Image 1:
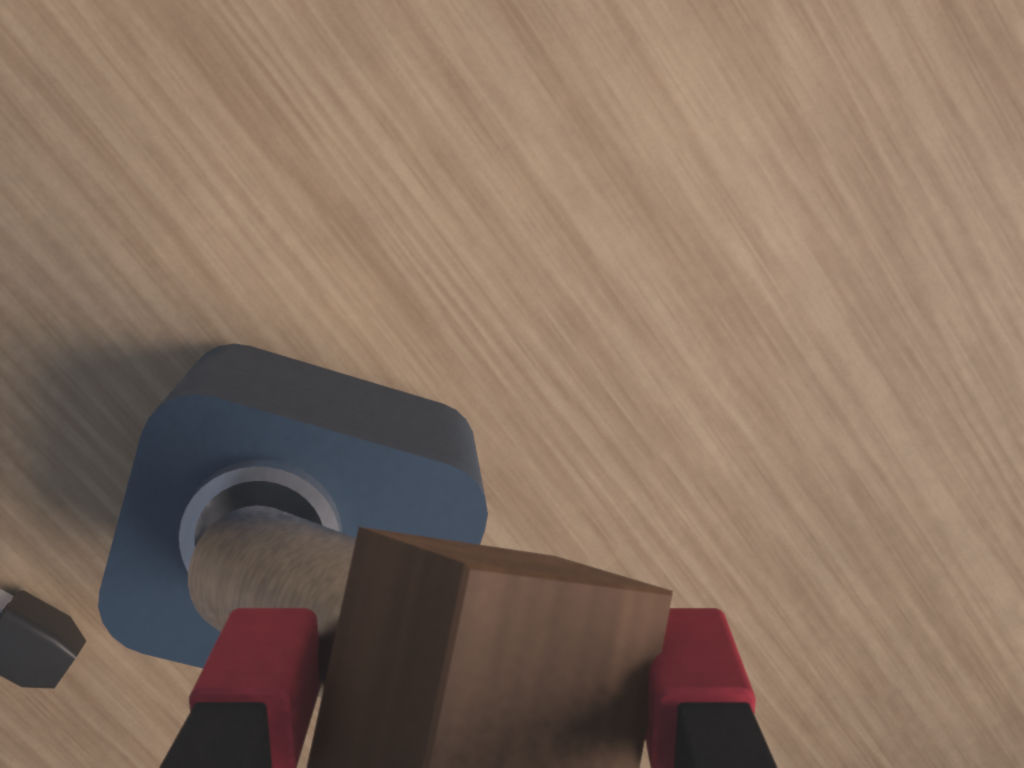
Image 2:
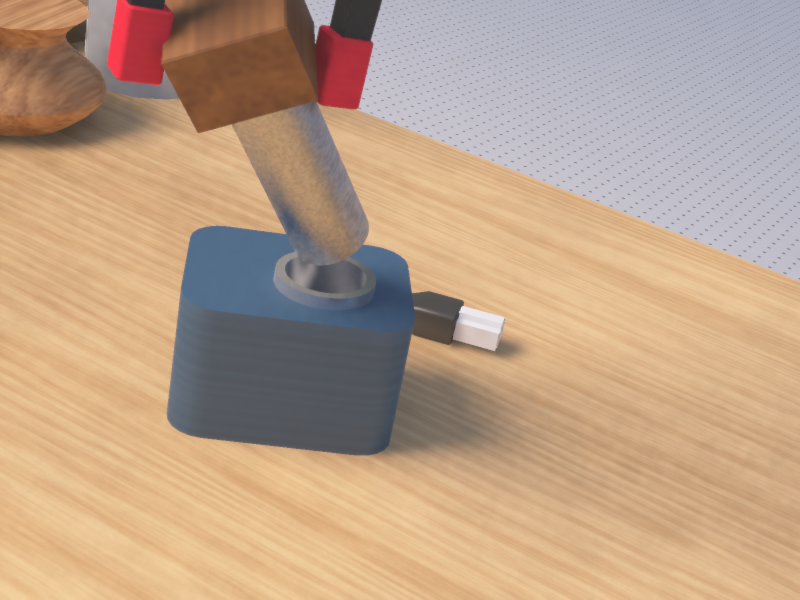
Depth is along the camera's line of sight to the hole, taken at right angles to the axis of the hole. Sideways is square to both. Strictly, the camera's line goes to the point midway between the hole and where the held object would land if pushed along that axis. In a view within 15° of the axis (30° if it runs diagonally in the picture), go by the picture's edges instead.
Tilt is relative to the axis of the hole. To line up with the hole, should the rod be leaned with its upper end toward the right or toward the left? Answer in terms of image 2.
Its upper end should be leaned toward the right.
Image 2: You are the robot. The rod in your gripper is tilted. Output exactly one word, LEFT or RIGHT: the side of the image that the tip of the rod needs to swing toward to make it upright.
LEFT
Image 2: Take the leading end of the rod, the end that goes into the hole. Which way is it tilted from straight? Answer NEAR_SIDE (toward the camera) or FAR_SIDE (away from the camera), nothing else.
FAR_SIDE
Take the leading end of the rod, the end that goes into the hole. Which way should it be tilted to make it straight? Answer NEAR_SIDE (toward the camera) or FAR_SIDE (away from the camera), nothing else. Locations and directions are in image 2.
NEAR_SIDE
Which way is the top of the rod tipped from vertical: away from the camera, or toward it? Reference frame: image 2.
toward
